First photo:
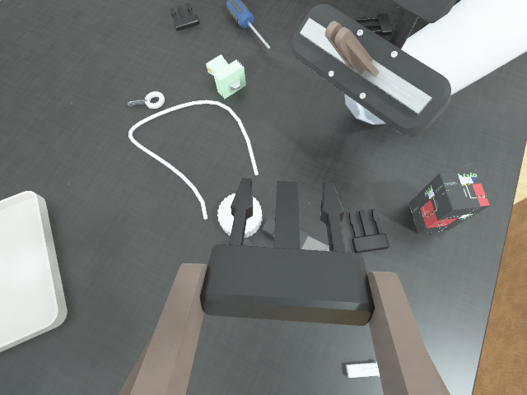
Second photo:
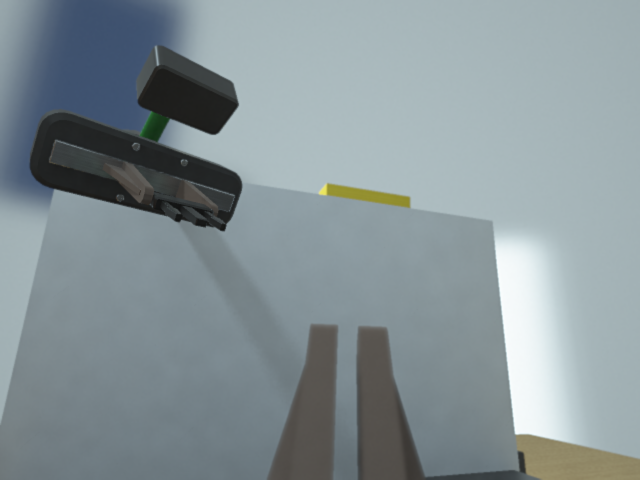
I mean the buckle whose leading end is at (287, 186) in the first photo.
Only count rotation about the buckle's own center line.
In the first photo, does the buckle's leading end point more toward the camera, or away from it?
away
